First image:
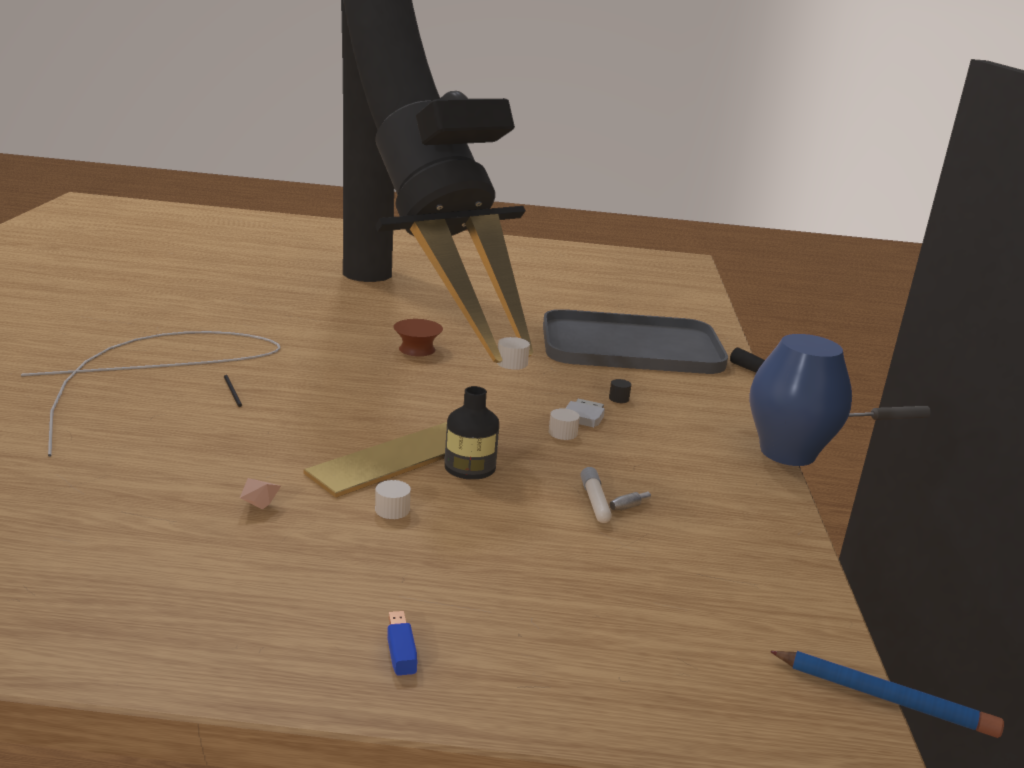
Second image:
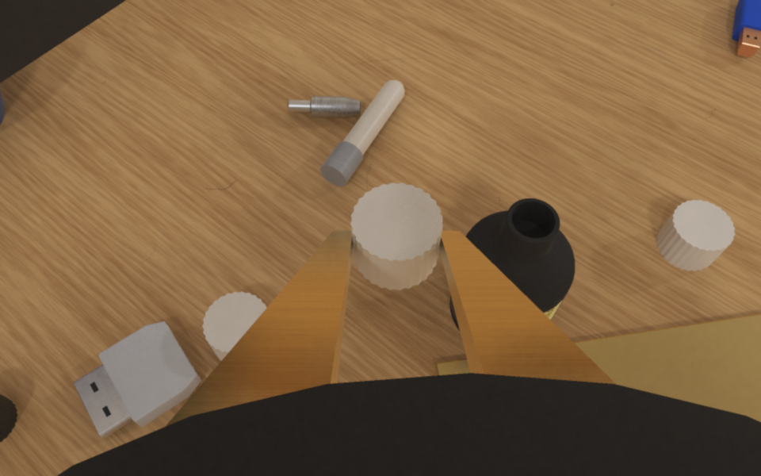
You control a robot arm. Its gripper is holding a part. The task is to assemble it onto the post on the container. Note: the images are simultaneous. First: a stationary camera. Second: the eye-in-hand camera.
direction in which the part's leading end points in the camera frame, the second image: [0.00, 0.50, 0.86]
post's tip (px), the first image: [475, 390]
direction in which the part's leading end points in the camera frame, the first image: [-0.08, 0.91, 0.40]
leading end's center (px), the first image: [512, 363]
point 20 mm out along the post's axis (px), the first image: [477, 364]
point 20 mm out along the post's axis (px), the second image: [549, 178]
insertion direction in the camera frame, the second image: [0.00, 0.51, 0.86]
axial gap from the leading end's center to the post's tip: 0.0074 m
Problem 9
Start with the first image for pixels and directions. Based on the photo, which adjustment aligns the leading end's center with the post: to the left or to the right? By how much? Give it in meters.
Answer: left, 0.0242 m
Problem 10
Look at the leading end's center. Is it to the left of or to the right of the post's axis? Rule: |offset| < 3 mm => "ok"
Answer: right
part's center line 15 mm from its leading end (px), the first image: [513, 344]
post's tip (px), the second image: [533, 219]
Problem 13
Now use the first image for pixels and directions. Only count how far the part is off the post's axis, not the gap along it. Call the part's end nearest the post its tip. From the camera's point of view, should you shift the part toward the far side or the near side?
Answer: The near side
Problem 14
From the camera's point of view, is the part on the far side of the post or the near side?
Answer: The far side
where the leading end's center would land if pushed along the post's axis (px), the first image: [511, 372]
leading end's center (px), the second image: [395, 251]
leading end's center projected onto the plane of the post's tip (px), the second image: [395, 265]
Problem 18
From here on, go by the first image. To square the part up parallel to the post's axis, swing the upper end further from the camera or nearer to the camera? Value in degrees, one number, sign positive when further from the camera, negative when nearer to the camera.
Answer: -1
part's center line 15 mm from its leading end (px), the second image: [396, 222]
